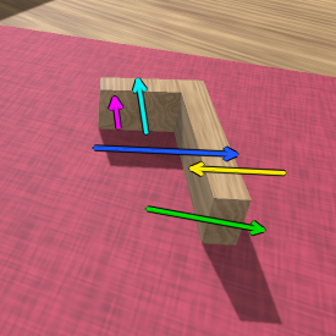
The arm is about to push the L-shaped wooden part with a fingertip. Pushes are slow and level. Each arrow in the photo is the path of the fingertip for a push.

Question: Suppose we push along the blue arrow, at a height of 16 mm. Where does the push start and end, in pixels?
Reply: From (95, 147) to (235, 154)

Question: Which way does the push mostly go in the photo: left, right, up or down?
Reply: right

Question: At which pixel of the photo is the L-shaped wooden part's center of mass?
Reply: (179, 134)

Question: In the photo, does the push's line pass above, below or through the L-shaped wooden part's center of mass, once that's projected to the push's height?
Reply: Below it

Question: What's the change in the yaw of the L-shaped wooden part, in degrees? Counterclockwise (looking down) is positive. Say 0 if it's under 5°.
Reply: 32
